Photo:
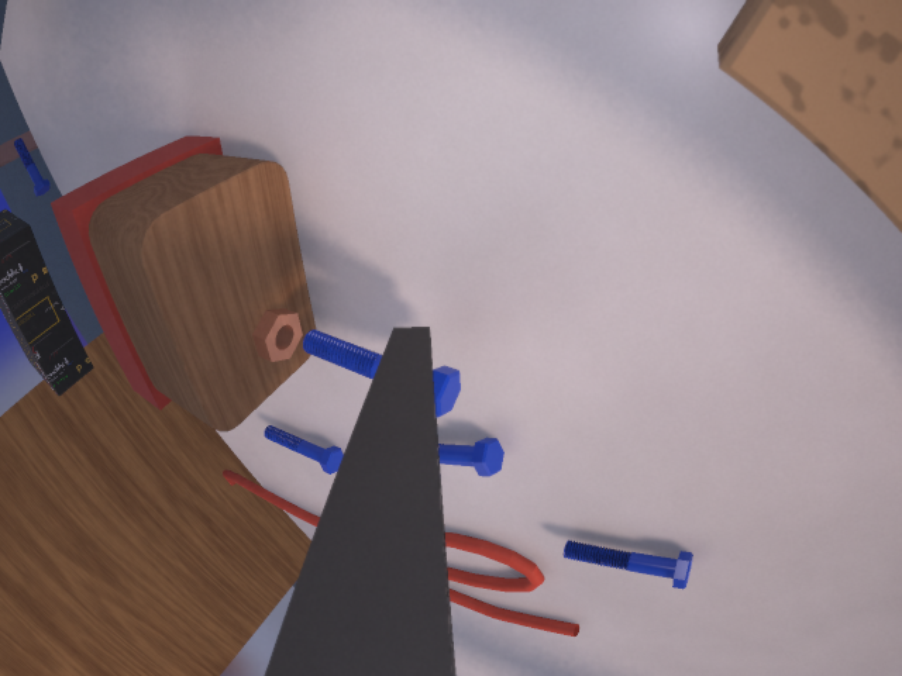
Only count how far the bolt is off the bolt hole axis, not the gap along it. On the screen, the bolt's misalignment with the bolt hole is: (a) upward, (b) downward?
(a) upward
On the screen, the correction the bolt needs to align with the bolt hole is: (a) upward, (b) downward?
(b) downward
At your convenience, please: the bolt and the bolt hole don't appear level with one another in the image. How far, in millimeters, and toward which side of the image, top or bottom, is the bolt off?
Toward the top, 1.7 mm
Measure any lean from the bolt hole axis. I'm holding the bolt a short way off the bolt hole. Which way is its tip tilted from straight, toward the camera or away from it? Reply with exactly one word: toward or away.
away
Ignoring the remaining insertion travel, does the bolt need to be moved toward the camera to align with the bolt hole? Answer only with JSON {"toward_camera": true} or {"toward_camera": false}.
{"toward_camera": false}
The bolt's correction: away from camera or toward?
Away from the camera.
